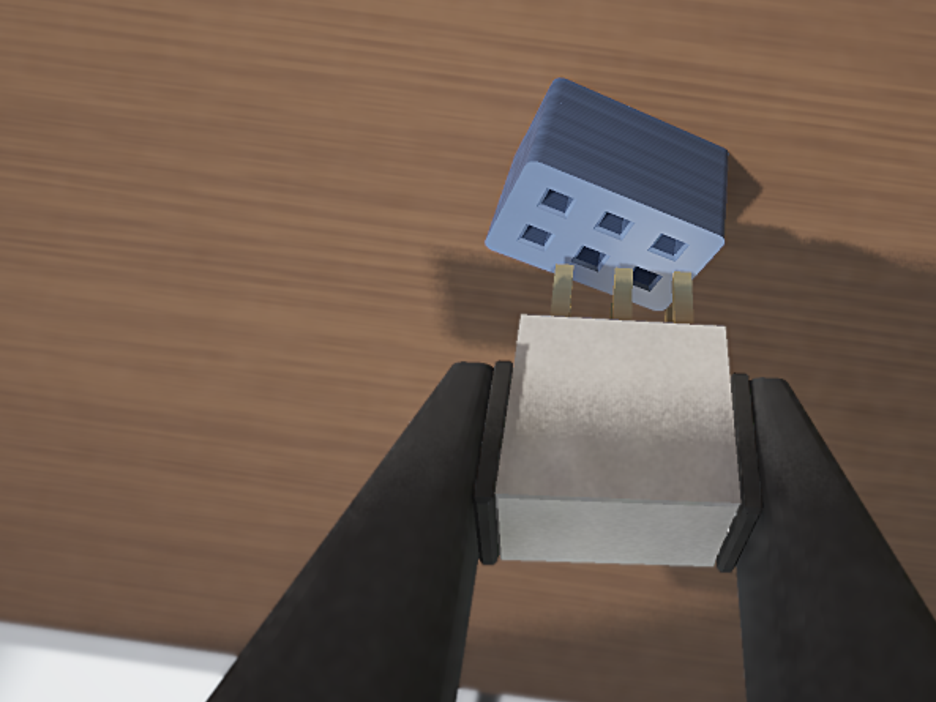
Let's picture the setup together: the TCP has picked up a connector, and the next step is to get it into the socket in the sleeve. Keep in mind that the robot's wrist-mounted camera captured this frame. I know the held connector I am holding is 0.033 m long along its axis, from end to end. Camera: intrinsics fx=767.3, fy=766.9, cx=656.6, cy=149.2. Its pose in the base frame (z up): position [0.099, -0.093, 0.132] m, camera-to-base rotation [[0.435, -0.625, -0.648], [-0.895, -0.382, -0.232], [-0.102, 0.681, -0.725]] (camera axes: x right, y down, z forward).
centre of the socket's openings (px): [601, 242]
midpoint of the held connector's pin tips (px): [620, 291]
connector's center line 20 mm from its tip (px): [616, 425]
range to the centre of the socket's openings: 10.4 cm
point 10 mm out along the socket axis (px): [589, 304]
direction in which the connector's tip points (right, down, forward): [-0.01, -0.67, 0.74]
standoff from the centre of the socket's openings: 1.3 mm
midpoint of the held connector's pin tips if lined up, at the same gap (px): [600, 250]
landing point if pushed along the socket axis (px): [622, 284]
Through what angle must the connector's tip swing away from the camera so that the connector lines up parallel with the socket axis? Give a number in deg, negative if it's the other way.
-2
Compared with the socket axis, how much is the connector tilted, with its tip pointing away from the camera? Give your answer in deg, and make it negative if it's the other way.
2
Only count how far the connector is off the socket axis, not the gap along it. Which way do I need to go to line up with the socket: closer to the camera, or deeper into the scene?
Closer to the camera.
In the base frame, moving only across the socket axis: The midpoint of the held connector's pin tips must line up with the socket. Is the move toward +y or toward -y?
+y
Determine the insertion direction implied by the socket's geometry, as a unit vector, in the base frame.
[0.00, 0.00, -1.00]
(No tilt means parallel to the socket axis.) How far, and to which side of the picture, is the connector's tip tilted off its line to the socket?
6° to the left
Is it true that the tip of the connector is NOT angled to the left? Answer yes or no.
no
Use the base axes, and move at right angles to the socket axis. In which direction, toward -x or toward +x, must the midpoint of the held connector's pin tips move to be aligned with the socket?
+x
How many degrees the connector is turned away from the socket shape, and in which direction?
20° counterclockwise
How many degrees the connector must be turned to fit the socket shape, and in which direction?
20° clockwise
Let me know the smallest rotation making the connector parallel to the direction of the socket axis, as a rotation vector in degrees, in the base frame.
[-5, -3, 0]
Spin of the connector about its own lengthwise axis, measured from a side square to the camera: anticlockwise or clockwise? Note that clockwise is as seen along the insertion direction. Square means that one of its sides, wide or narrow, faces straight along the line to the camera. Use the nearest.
clockwise
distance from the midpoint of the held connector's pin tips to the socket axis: 9.1 mm
